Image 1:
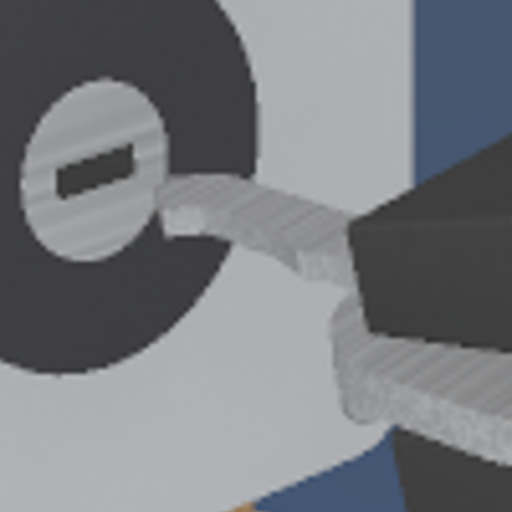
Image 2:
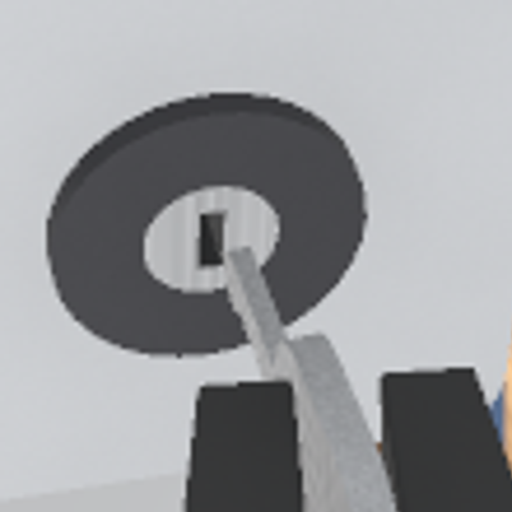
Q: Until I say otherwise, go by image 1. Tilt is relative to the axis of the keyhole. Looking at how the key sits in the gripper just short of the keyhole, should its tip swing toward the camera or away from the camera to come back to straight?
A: Its tip should swing 7° away from the camera.
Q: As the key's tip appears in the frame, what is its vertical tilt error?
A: Tip tilted down
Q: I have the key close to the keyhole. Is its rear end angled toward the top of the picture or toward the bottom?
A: Top
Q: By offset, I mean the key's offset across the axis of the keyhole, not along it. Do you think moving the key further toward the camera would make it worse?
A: No
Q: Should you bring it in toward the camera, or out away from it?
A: In toward the camera
